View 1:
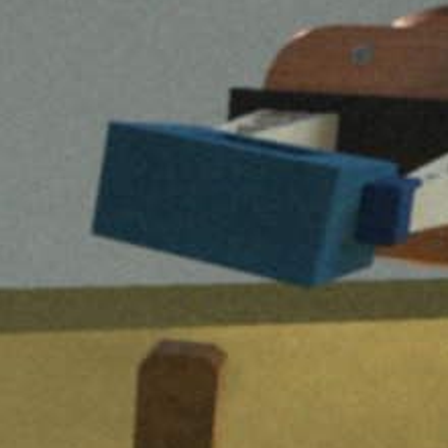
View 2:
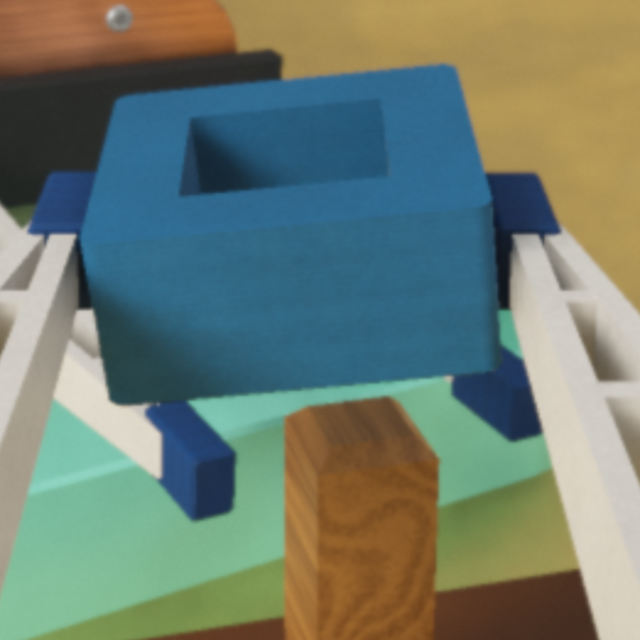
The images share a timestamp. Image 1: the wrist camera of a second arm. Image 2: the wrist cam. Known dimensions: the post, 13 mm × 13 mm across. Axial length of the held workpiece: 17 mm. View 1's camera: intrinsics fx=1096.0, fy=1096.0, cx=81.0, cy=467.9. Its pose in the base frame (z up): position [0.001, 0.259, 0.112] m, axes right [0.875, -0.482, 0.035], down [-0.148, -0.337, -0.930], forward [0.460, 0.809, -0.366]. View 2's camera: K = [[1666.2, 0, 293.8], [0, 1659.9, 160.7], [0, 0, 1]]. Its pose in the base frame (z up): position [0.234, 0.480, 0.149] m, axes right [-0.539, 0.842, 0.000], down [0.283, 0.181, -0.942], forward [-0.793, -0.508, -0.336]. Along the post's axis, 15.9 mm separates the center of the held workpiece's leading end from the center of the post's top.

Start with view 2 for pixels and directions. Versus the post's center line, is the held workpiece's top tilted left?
yes
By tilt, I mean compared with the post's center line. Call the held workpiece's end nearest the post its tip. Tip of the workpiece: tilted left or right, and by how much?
Right by 6°
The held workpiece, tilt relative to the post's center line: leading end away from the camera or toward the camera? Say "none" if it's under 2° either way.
away
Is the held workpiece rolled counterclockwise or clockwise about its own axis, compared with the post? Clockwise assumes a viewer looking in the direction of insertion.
clockwise
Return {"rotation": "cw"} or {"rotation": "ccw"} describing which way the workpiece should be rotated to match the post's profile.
{"rotation": "ccw"}
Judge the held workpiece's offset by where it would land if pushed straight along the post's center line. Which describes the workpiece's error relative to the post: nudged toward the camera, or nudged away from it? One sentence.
It's nudged toward the camera.
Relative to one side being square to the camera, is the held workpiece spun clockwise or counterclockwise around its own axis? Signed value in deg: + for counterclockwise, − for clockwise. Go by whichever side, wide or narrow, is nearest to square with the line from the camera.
-3
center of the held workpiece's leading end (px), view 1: (236, 250)
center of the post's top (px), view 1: (184, 347)
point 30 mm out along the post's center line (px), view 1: (198, 157)
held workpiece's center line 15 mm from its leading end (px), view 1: (257, 154)
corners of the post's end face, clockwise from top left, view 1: (161, 338), (215, 343), (208, 357), (152, 352)
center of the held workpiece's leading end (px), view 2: (303, 297)
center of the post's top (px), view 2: (360, 420)
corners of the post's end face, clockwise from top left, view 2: (307, 405), (387, 395), (415, 434), (331, 446)
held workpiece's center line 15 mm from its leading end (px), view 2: (286, 159)
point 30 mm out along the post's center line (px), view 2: (364, 149)
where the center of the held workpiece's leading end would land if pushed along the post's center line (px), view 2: (302, 439)
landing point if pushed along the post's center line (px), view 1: (228, 348)
